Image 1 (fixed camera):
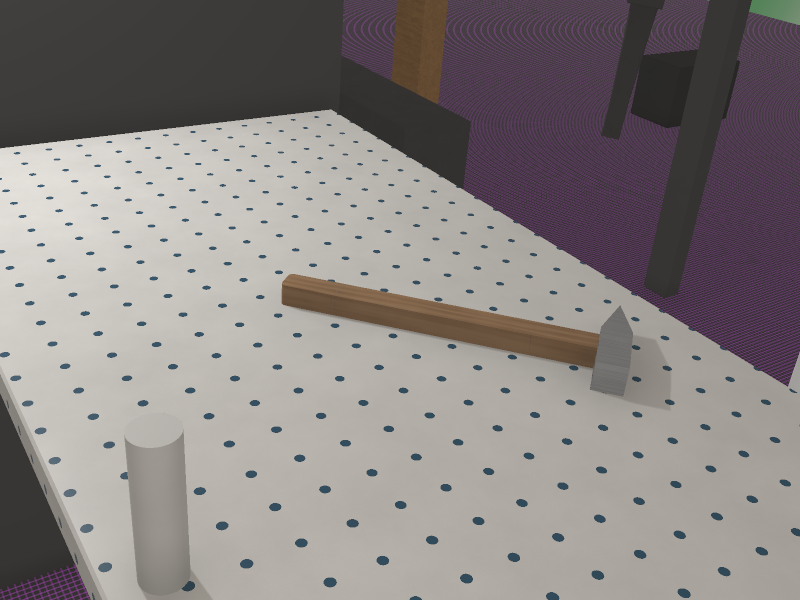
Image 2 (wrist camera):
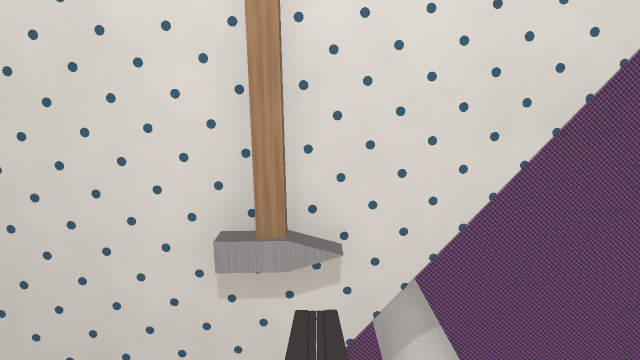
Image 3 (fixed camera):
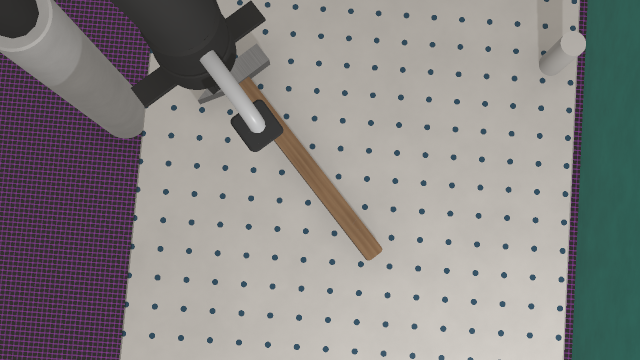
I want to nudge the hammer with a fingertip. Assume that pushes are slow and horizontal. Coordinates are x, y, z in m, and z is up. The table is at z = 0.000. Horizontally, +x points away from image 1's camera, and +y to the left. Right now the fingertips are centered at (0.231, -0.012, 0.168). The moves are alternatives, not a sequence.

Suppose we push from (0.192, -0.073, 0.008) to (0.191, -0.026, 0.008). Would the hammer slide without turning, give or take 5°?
Yes.

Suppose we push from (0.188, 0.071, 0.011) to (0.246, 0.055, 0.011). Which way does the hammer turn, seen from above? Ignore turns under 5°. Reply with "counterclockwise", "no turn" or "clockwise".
clockwise

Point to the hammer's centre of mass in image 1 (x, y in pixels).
(585, 347)
